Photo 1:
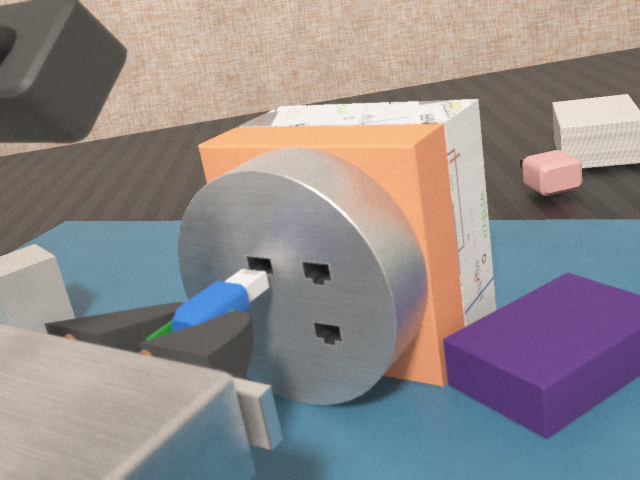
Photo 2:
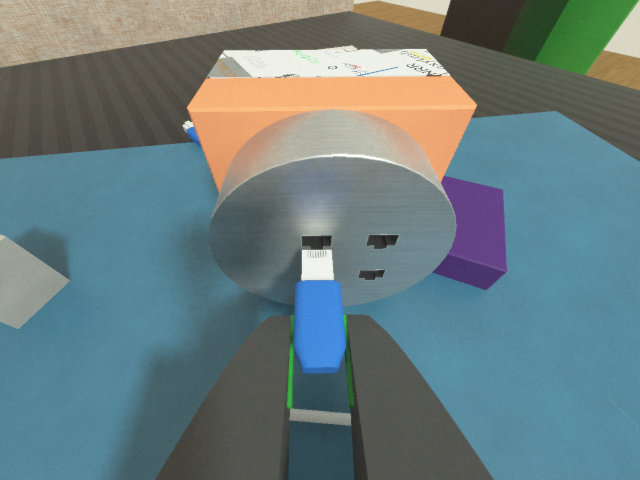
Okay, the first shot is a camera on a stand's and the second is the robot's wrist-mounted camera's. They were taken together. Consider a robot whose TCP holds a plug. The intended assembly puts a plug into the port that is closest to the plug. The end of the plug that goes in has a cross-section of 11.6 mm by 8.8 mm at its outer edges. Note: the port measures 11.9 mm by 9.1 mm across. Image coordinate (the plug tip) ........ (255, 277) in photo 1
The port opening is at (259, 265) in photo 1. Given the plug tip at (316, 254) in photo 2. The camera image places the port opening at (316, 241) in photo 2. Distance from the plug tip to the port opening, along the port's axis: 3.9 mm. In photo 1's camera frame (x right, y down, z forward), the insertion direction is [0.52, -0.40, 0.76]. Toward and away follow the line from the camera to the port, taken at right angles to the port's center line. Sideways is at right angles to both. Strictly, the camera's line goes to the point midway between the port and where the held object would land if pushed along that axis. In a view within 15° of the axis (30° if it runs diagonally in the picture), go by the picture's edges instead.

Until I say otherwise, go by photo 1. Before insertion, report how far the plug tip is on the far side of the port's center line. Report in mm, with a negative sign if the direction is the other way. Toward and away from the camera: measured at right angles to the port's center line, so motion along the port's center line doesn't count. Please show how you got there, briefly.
Photo 1: tip at (255, 277), port at (259, 265)
Photo 2: tip at (316, 254), port at (316, 241)
Let g be the gap along the axis, d the offset away from photo 1's camera, and s the offset downward in photo 1
s ≈ 3.1 mm
In photo 1 it looks 4.2 mm out along the axis: 0.71 g + 0.7 d - 0.01 s = 4.2
In photo 2 it looks -0.1 mm across the axis (right is positive): -0.85 d + 0.53 s = -0.1
Solving: g = 3.9 mm, d = 2.1 mm
Answer: 2.1
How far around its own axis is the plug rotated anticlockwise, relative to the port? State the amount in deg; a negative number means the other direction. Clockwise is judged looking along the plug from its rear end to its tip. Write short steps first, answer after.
Across its tip, its midline runs from (253, 267) to (257, 288)
Matched to the port, that would run from (253, 267) to (257, 288)
So it's rolled about 0°
Answer: 0
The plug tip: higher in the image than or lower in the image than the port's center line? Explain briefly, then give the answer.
Tip at (255, 277), port at (259, 265)
Gap along the axis ≈ 3.9 mm
Pushed straight in, it lands at (261, 273)
Its miss has a component of 7.8 px toward the bottom of the picture
Scale that way ≈ 2.54 px/mm
Offset = 7.8 / 2.54 = 3.1 mm
Answer: lower
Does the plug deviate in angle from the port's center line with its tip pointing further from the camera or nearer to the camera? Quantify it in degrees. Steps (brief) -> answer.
If it were straight, the plug would be seen about 46° from end-on
It's seen about 46° from end-on
Its rear end leans 46 - 46 = 0°
Answer: 0°
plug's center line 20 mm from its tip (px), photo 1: (224, 301)
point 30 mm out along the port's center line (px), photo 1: (211, 300)
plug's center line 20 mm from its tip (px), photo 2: (318, 299)
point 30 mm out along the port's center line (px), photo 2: (318, 312)
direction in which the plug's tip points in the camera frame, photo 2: [-0.02, -0.77, 0.64]
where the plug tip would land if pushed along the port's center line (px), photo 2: (316, 246)
